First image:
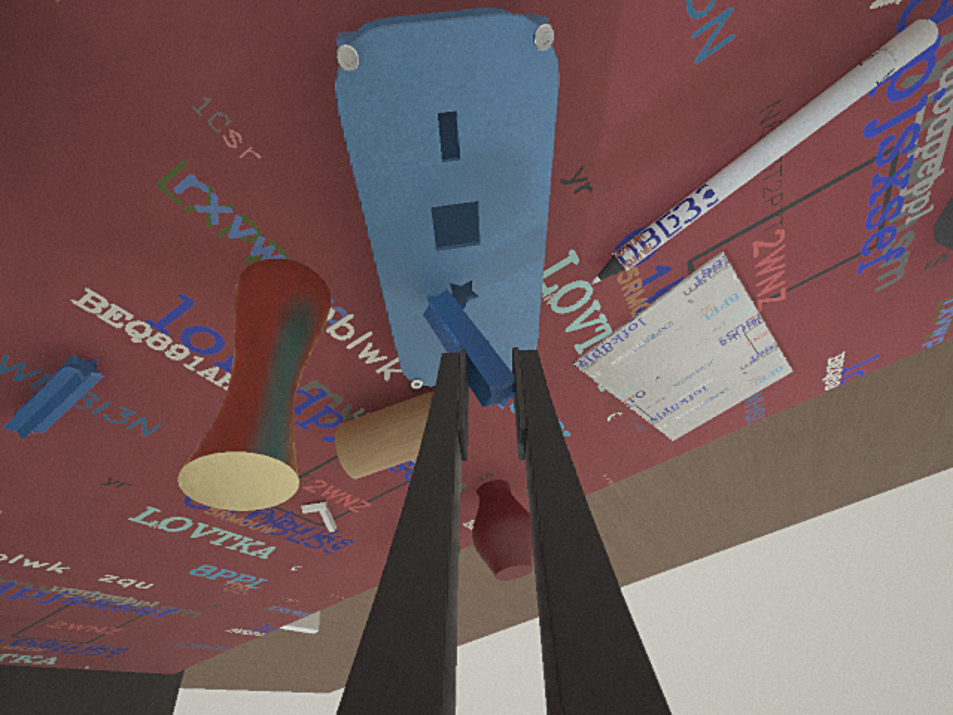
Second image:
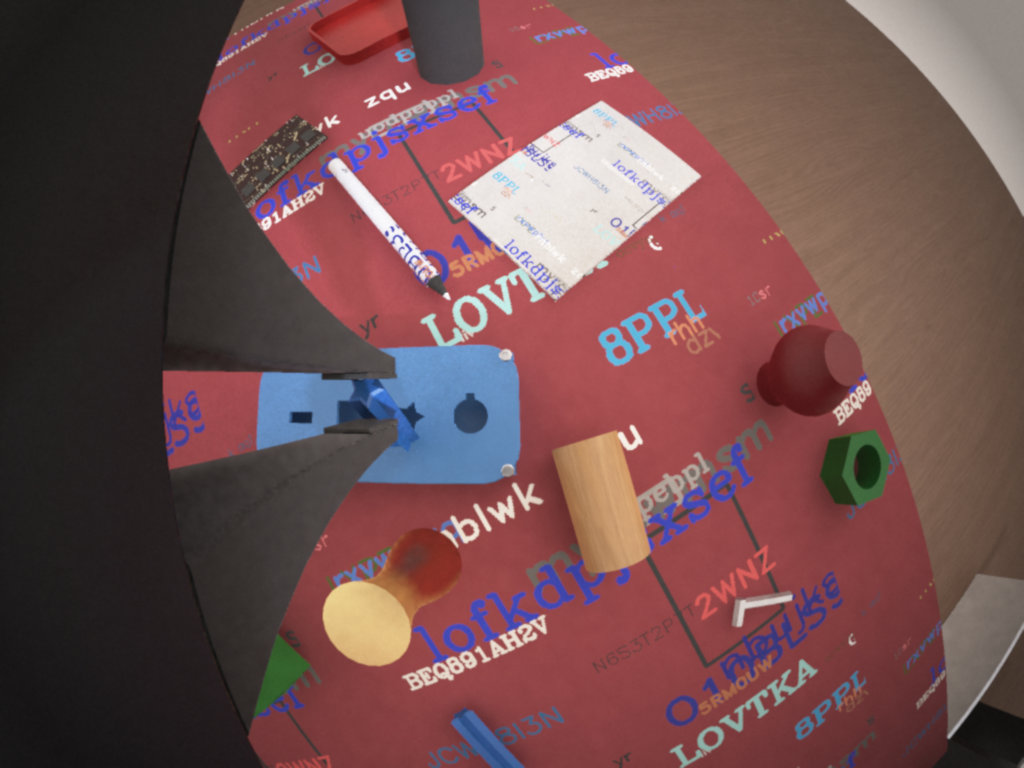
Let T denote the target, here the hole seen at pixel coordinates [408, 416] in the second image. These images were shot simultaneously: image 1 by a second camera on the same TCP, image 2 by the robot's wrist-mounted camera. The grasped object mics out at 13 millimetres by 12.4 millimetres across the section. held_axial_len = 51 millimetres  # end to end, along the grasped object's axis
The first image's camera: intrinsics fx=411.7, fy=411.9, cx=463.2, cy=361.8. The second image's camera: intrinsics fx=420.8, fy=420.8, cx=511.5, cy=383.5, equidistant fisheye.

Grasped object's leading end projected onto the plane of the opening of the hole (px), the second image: (407, 439)
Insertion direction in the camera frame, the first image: [-0.17, -0.68, 0.71]
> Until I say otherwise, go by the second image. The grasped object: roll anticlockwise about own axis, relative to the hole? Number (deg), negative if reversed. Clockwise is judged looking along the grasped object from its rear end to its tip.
0
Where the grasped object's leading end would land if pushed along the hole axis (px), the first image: (436, 297)
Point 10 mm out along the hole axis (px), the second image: (402, 414)
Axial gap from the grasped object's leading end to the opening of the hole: 4.0 mm
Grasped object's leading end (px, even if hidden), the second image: (405, 438)
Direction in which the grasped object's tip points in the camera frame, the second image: [0.03, 0.43, 0.90]
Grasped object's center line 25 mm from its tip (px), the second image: (387, 418)
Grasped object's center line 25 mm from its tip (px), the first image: (465, 342)
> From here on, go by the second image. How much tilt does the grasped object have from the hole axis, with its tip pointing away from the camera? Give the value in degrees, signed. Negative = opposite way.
-5
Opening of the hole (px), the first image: (462, 294)
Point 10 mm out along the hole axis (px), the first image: (466, 310)
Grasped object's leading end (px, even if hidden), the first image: (437, 303)
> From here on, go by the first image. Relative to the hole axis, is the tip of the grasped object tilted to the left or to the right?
Left
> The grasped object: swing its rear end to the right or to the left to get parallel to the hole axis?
Left
